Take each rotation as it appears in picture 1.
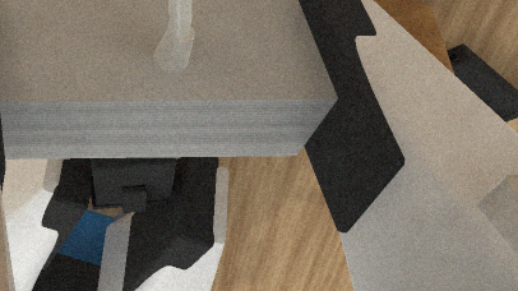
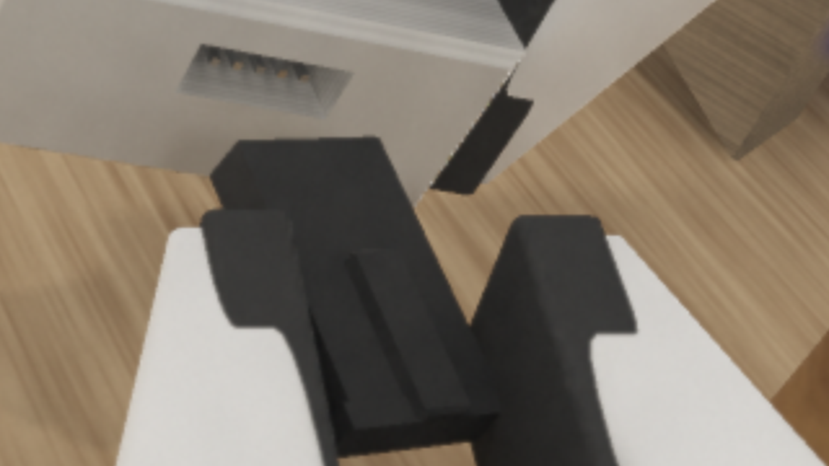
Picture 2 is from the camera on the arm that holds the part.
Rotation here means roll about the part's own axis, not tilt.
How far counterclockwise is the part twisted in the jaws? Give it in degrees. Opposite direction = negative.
19
